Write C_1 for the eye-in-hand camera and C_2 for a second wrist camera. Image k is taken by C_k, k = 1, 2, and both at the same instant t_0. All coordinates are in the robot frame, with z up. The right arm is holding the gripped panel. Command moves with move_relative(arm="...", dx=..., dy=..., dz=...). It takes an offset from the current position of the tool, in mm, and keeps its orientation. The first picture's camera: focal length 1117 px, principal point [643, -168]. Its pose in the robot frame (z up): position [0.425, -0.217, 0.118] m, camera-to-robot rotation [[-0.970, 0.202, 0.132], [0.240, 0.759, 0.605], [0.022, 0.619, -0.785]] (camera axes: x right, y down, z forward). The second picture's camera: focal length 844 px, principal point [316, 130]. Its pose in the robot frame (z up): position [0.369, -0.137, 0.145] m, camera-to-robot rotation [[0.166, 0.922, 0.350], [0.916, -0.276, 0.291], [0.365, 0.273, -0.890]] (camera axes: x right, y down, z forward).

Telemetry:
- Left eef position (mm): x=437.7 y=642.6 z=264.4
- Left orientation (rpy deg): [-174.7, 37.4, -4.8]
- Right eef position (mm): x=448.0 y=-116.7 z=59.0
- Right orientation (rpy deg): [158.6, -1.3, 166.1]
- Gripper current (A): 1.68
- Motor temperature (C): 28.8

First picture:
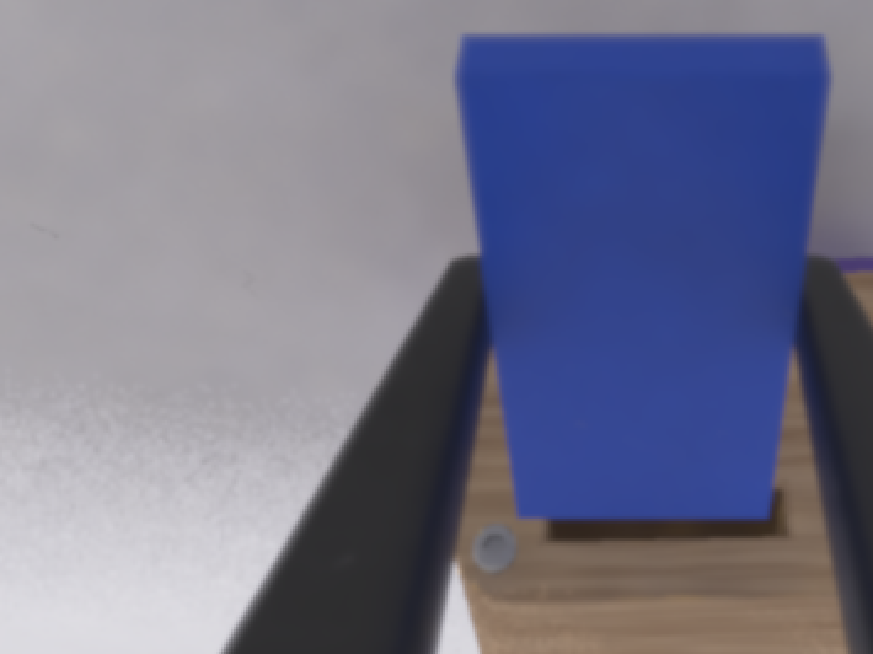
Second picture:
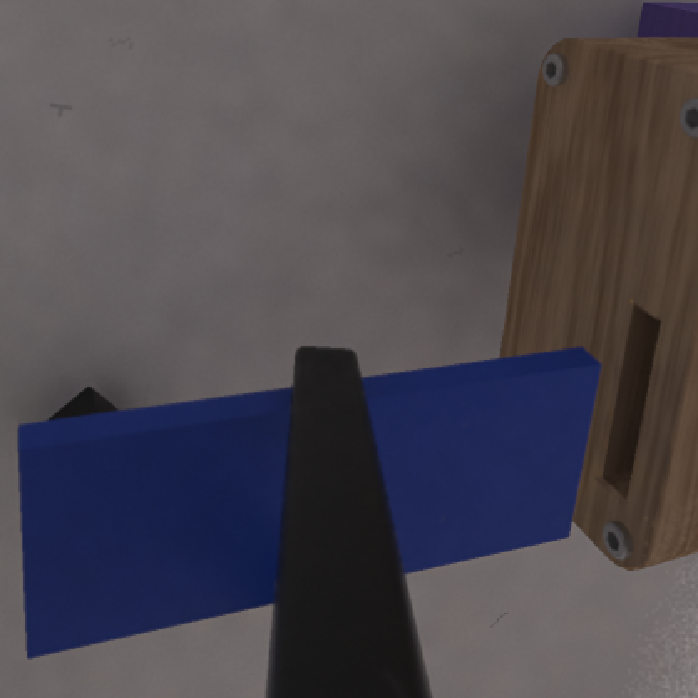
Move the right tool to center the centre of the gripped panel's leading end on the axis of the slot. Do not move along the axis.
move_relative(arm="right", dx=-2.9, dy=0.7, dz=-2.3)
